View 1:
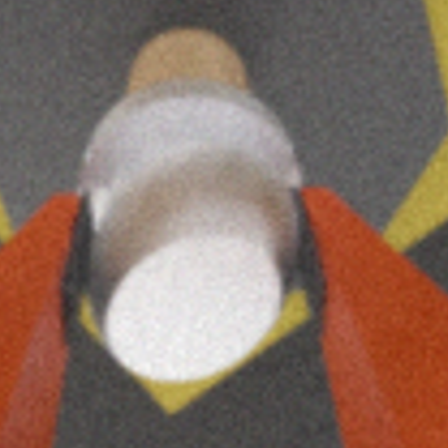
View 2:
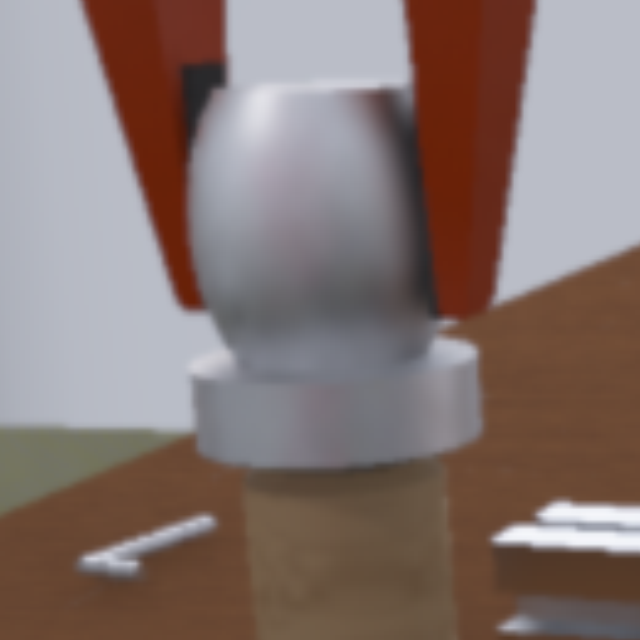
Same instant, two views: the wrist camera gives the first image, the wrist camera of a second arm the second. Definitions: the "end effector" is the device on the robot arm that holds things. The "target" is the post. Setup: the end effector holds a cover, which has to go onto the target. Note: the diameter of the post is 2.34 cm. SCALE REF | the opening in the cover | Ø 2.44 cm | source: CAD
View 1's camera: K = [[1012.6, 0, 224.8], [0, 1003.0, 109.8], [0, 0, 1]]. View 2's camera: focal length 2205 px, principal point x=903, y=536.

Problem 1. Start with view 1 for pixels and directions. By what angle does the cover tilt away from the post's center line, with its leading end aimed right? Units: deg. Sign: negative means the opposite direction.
0
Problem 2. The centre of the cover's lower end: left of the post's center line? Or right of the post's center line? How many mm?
0 mm
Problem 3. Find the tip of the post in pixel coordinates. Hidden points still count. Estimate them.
x=190, y=173
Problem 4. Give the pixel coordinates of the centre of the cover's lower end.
x=190, y=178
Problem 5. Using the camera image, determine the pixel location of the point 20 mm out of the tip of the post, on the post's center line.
x=191, y=226
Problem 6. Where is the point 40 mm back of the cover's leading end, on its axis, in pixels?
x=193, y=305
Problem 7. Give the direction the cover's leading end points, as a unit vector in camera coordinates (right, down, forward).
[-0.04, -0.31, 0.95]
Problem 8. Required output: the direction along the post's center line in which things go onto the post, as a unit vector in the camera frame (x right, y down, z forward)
[-0.04, -0.31, 0.95]
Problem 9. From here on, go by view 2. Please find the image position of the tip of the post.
x=342, y=456
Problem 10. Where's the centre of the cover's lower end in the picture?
x=341, y=439
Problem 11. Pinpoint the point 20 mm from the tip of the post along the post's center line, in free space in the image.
x=329, y=288
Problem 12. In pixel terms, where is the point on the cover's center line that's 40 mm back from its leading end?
x=313, y=95
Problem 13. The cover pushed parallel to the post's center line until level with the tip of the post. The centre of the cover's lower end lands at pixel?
x=342, y=456
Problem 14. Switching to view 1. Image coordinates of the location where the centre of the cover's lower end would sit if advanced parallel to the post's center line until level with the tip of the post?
x=190, y=173
